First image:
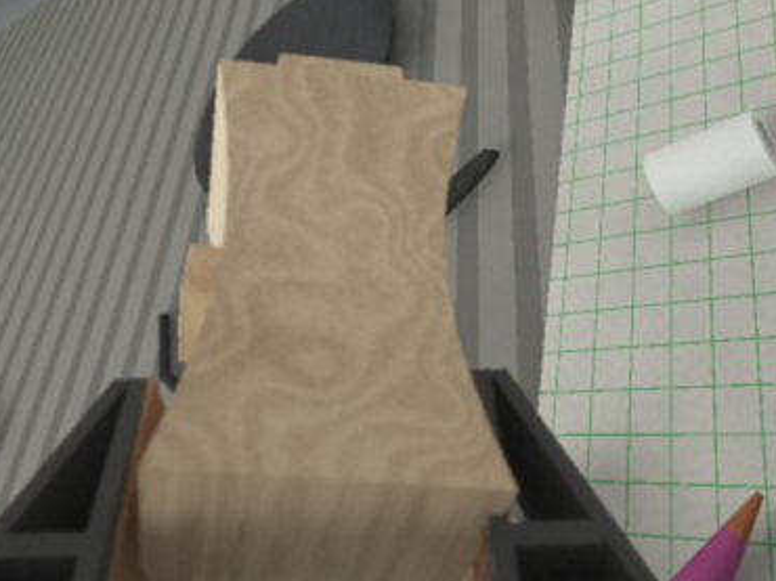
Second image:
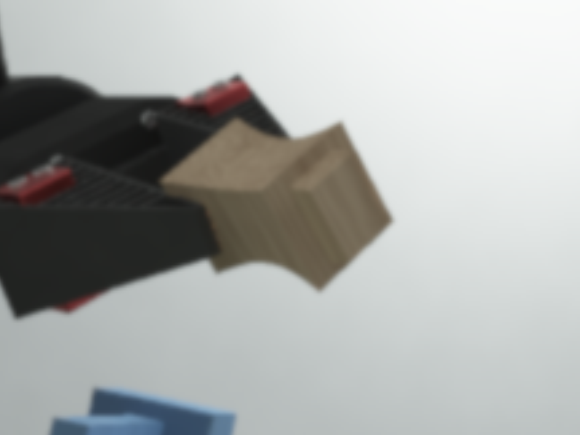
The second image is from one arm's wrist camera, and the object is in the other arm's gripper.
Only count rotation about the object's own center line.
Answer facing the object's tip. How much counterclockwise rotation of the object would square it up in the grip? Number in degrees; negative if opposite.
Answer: -11
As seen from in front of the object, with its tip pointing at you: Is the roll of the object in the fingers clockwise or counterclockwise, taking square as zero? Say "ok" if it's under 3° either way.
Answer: Counterclockwise
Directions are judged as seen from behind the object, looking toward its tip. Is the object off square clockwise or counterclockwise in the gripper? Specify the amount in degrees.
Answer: 11° clockwise
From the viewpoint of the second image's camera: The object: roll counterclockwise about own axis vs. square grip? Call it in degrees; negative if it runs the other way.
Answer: 11
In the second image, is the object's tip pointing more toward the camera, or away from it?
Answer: Toward
